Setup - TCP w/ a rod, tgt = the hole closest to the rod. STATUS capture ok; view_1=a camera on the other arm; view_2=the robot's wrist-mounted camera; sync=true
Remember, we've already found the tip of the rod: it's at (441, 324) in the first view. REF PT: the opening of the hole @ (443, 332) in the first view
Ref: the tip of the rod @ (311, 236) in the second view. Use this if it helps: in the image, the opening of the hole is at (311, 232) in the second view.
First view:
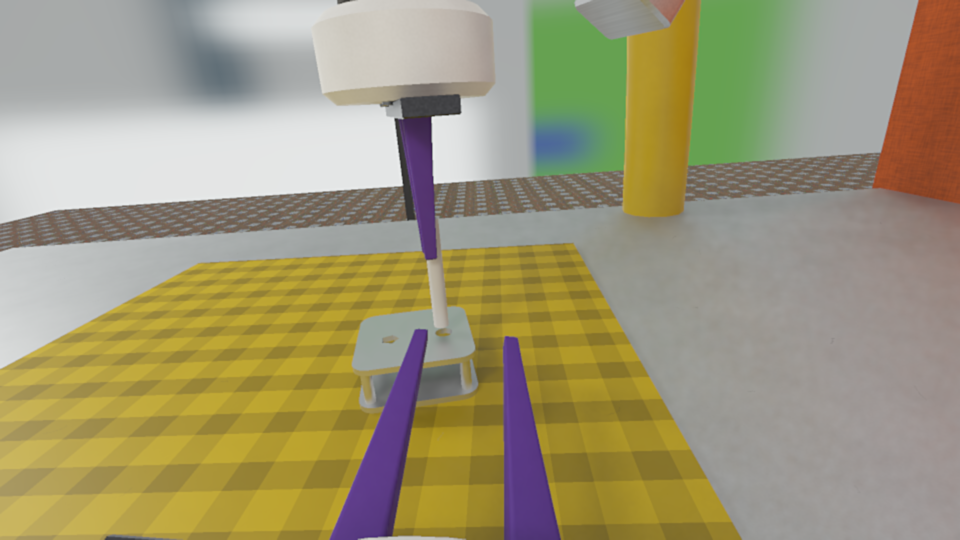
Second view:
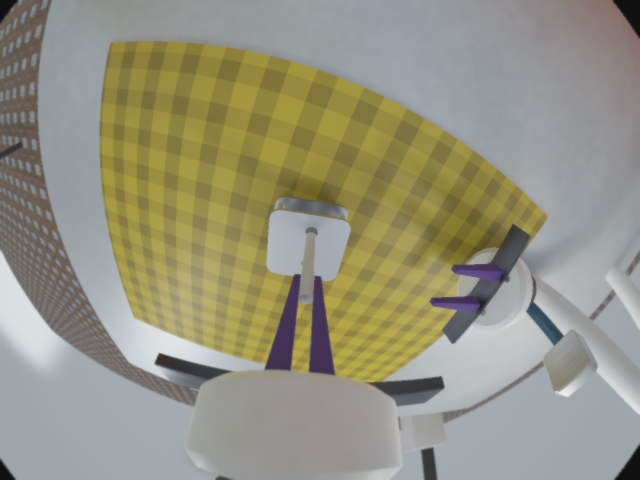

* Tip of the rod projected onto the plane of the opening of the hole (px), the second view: (311, 233)
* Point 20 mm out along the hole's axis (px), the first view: (439, 295)
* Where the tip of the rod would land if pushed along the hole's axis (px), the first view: (442, 332)
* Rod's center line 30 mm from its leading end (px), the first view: (435, 268)
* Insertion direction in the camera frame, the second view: [0.03, -0.57, 0.82]
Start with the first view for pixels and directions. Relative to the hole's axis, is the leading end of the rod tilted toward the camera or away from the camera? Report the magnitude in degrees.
0°
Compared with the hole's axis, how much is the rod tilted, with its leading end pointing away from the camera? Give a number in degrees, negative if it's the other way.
0
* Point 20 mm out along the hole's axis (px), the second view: (309, 250)
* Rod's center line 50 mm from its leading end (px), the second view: (306, 293)
